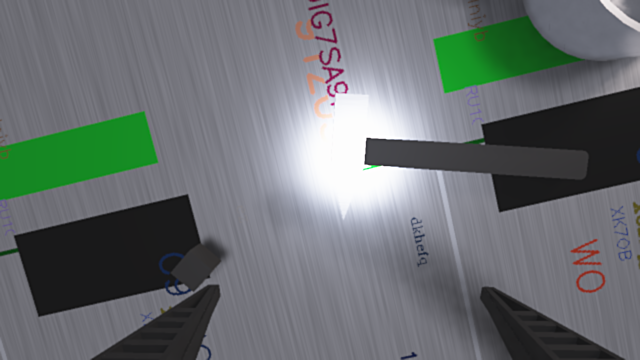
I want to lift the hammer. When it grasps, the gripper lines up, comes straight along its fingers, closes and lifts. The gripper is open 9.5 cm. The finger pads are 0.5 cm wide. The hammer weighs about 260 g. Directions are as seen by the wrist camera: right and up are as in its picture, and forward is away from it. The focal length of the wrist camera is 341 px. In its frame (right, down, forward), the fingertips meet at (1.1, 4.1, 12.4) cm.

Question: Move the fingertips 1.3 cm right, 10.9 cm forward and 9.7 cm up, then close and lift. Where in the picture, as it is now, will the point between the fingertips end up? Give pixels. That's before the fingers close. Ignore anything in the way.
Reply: (353, 98)

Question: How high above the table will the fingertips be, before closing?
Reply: 0.8 cm

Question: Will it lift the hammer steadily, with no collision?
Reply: Yes.
